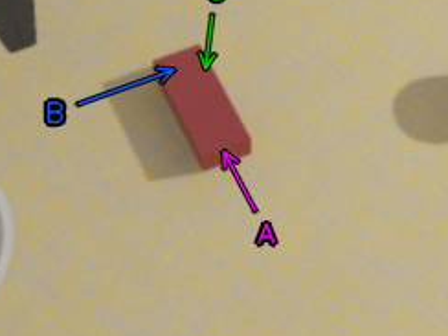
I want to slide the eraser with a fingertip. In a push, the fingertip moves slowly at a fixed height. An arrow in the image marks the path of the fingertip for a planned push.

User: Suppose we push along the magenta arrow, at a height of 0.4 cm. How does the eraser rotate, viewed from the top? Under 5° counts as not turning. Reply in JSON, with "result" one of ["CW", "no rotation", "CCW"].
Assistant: {"result": "no rotation"}
